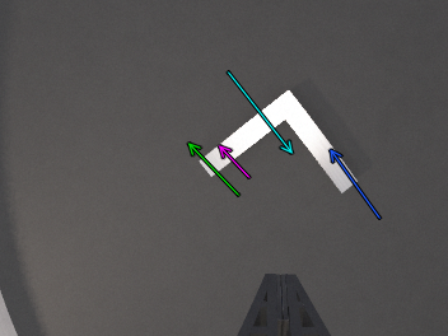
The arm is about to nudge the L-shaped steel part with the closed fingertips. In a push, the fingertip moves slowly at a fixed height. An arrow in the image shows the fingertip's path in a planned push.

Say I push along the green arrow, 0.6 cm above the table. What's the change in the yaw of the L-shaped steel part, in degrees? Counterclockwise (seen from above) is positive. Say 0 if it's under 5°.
-24
